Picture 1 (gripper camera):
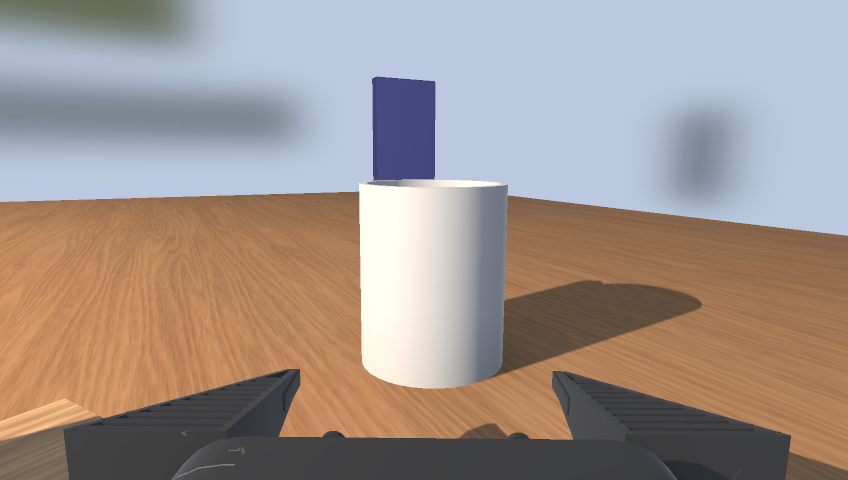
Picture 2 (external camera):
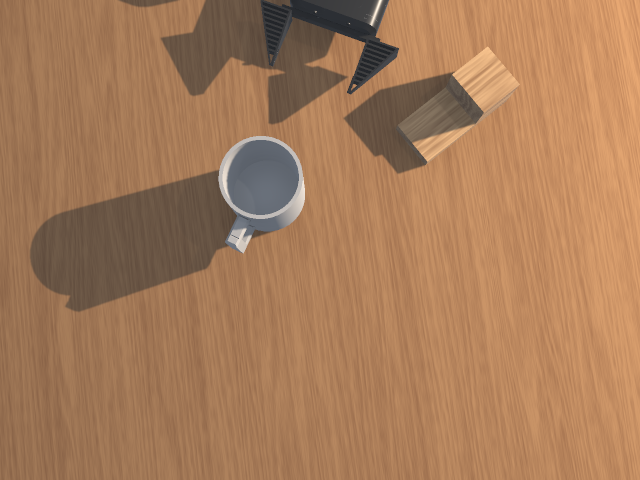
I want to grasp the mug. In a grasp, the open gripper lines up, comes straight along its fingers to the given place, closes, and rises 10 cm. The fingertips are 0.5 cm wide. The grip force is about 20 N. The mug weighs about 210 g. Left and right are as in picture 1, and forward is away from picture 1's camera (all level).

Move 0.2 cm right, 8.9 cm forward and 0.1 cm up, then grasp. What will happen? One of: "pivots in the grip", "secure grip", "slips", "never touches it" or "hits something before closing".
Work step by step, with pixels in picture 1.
Open fingertips: (349, 294) and (509, 296)
Their height above the table: 4.1 cm
Way in: clear.
The fingers overlap it by 1.3 cm from their tips.
They meet a corner or a slope.
That's too steep for friction to hold.
Answer: slips
